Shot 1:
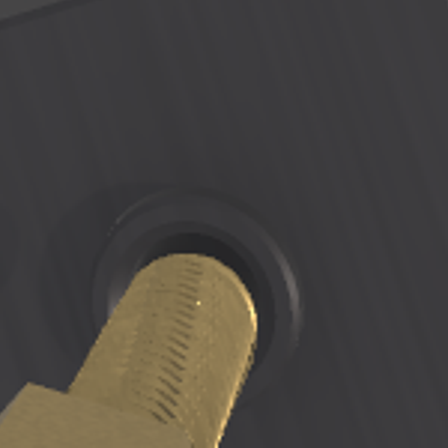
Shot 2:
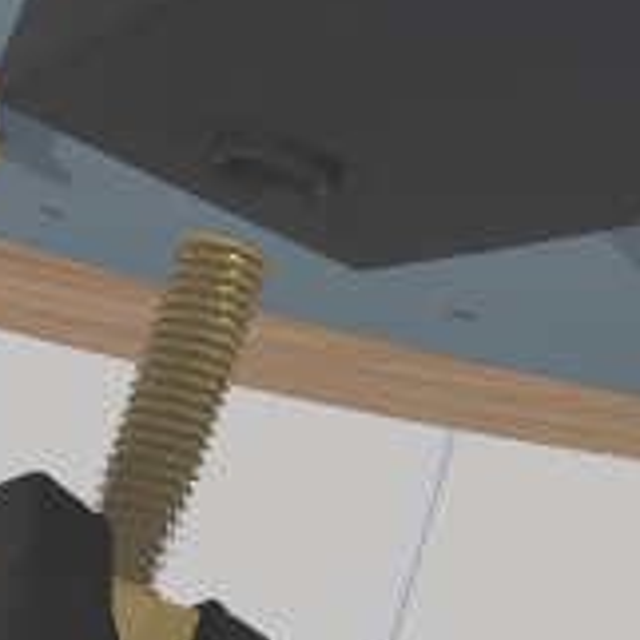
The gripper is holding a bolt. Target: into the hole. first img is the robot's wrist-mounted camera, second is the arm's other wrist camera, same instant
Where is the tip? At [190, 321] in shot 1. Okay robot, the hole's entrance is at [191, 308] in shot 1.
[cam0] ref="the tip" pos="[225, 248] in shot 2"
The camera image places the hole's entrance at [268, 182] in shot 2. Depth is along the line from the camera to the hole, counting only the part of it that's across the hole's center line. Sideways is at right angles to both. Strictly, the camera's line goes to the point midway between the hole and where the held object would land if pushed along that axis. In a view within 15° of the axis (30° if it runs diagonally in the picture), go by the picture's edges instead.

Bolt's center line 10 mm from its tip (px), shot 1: [158, 386]
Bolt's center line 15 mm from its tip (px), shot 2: [169, 418]
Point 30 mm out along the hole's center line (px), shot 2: [157, 523]
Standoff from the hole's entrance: 6.5 mm
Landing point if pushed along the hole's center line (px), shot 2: [248, 177]
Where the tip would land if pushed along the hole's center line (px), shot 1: [208, 284]
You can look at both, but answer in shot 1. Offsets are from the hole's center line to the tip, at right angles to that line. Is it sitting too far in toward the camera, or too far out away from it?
Too far in toward the camera
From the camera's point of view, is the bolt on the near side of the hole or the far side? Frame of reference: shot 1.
The near side.
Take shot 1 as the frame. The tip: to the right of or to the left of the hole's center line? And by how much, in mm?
Right, 0.3 mm
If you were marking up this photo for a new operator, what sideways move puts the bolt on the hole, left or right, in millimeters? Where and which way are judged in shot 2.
Right, 1.8 mm
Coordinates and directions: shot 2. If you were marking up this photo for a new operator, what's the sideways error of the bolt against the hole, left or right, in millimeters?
Left, 1.8 mm
